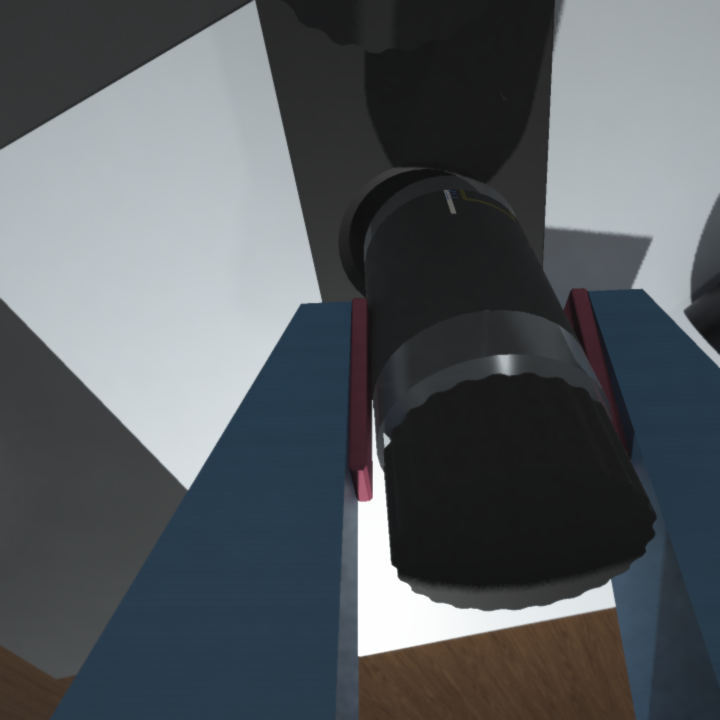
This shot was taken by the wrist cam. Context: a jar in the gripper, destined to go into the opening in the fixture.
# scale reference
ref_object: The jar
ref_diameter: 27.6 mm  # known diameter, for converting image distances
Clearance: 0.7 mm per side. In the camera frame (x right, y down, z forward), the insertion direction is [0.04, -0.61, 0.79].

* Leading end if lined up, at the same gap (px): (423, 266)
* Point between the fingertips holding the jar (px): (464, 317)
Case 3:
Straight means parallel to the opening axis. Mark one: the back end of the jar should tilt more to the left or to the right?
left
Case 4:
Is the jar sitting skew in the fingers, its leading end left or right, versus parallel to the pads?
Left
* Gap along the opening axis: 8.5 mm
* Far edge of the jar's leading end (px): (445, 297)
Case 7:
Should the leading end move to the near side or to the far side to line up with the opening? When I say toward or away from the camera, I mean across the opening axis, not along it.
Far side
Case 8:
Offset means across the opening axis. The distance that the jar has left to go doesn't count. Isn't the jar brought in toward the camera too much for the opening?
Yes
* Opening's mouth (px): (421, 245)
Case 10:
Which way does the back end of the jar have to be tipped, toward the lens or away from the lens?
Toward the lens
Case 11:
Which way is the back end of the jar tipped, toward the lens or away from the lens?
Away from the lens
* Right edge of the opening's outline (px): (496, 233)
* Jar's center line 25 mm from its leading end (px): (462, 329)
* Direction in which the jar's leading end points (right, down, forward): [-0.03, -0.65, 0.76]
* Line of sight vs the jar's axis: 31°
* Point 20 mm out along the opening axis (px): (427, 298)
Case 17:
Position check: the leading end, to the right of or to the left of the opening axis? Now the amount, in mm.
3.3 mm right
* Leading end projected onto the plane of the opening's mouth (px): (436, 225)
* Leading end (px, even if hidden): (439, 244)
